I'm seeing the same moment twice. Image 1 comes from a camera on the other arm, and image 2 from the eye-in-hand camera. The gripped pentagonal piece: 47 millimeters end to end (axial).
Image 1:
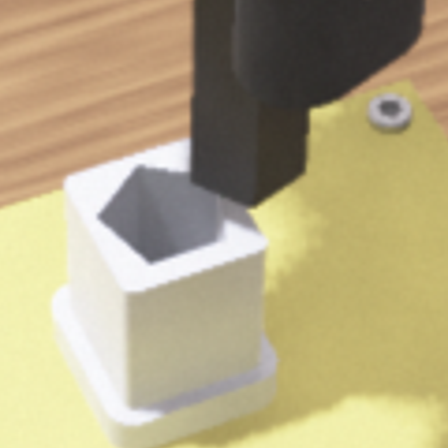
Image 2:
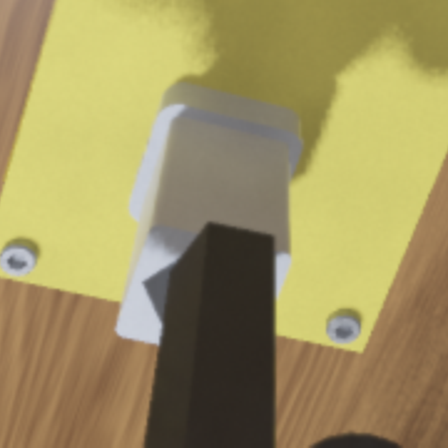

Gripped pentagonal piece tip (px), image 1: (245, 163)
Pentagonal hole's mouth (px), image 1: (165, 212)
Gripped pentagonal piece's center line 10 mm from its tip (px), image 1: (248, 104)
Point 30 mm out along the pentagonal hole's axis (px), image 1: (167, 28)
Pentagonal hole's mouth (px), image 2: (203, 295)
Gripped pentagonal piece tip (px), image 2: (228, 266)
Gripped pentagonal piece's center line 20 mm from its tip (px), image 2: (217, 424)
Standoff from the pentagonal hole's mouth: 4.9 mm
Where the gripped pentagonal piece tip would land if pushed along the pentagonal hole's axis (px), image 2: (230, 236)
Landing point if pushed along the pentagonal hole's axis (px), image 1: (244, 191)

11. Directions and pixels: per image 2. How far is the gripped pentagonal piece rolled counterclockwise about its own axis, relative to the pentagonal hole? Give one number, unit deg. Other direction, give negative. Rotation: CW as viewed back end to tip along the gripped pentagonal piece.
19

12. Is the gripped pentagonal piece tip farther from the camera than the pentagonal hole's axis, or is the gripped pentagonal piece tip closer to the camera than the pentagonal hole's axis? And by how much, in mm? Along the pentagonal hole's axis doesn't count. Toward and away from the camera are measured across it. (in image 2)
Closer, 9.2 mm

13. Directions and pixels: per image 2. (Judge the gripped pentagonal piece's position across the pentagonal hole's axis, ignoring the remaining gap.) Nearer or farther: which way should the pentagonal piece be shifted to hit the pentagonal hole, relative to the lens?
Farther

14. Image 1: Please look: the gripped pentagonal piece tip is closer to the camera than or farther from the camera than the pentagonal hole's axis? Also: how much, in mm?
Farther, 3.5 mm

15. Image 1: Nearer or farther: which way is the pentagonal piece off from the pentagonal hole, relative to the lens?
Farther
